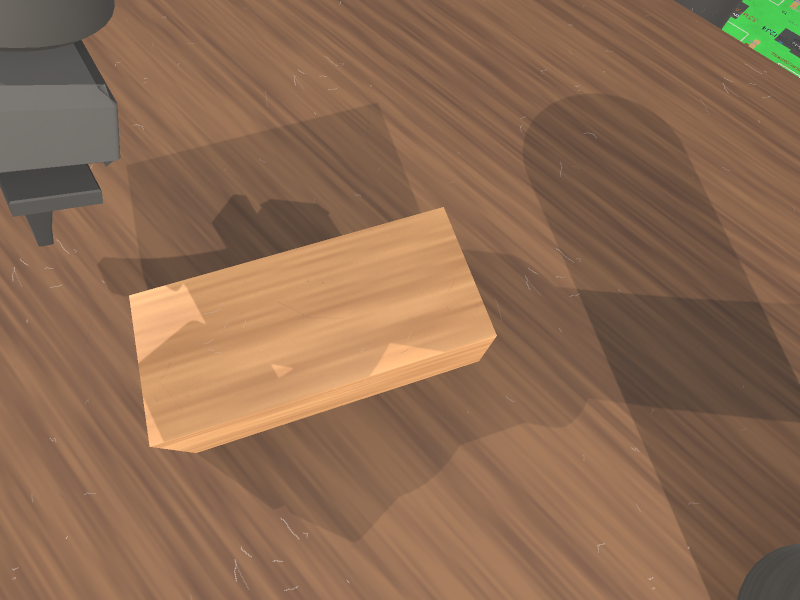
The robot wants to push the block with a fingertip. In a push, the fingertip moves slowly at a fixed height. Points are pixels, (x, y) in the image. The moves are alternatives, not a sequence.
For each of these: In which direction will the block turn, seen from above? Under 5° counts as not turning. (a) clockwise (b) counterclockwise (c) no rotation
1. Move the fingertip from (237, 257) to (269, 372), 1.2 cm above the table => b
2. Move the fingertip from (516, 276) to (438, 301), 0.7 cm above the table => c
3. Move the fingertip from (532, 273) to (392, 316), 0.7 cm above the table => c
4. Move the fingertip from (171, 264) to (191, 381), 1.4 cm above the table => b
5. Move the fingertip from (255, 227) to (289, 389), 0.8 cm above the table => b
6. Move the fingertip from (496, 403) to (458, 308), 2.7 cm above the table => b
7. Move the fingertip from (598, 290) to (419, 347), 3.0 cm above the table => a
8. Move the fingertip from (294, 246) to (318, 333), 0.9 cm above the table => c
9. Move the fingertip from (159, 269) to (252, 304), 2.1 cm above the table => b
